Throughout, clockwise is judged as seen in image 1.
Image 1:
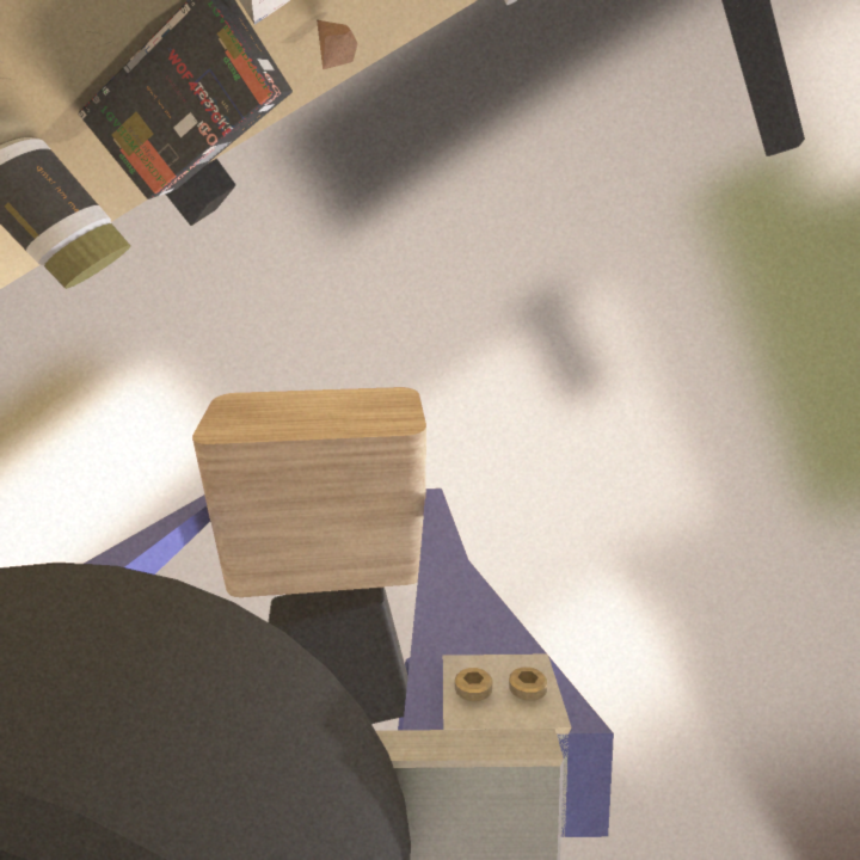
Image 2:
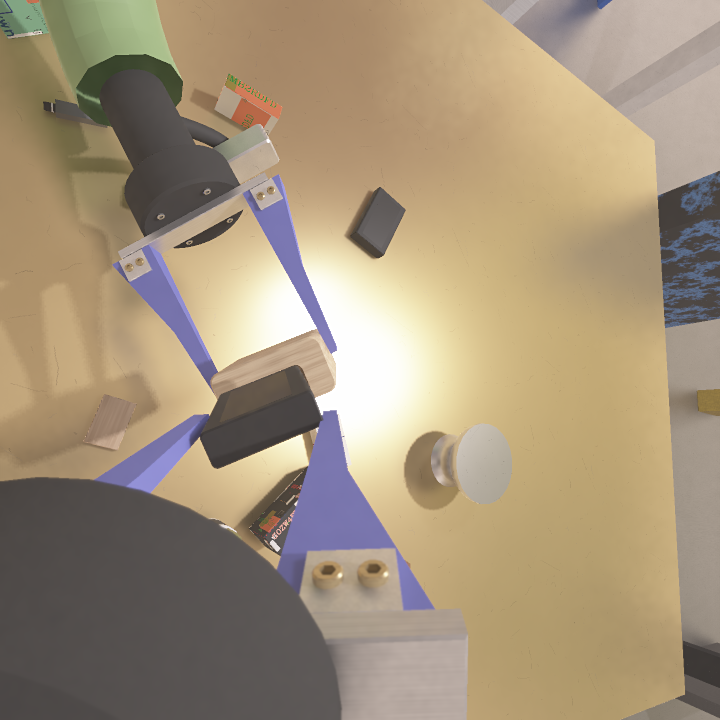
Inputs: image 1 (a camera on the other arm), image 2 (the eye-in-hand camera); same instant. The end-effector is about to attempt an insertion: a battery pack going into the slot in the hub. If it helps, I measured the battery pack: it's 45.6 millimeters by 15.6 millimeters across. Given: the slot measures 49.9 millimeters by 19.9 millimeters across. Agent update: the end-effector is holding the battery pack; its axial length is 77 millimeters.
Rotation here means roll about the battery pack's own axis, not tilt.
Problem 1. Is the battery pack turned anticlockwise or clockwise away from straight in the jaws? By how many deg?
clockwise, 18 degrees
